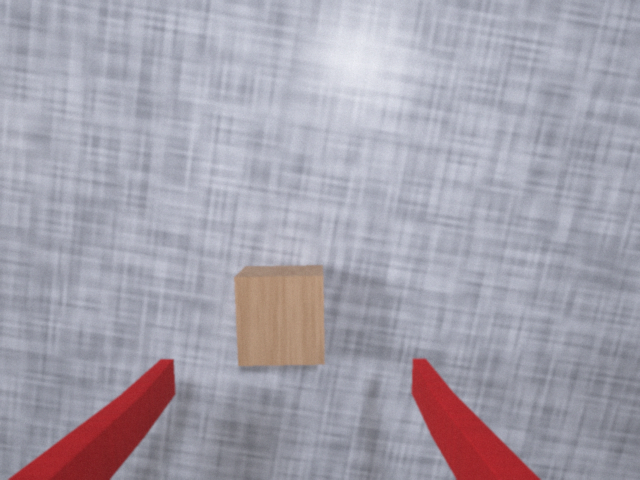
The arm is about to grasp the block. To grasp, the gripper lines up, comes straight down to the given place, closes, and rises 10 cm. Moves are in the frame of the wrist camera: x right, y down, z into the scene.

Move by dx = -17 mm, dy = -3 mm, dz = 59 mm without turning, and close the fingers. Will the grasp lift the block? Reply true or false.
true

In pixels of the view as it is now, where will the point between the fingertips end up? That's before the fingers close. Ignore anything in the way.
(271, 331)

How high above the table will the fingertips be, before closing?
15 mm
